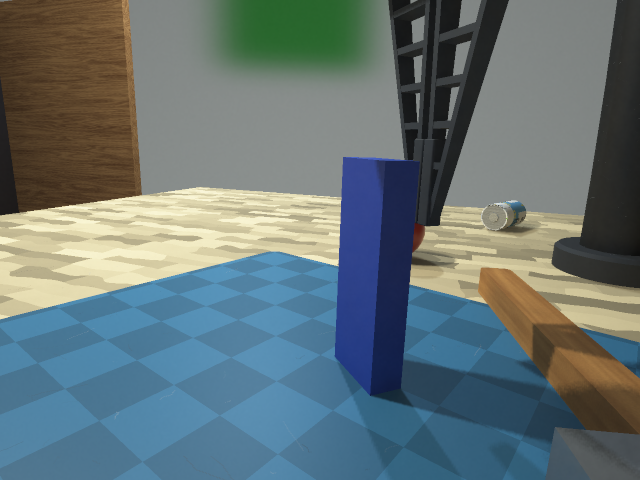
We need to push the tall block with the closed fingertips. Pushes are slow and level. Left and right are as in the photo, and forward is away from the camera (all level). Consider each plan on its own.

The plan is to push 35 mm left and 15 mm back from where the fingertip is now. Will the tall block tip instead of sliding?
Yes

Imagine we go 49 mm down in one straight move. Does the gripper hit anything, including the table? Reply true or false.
false
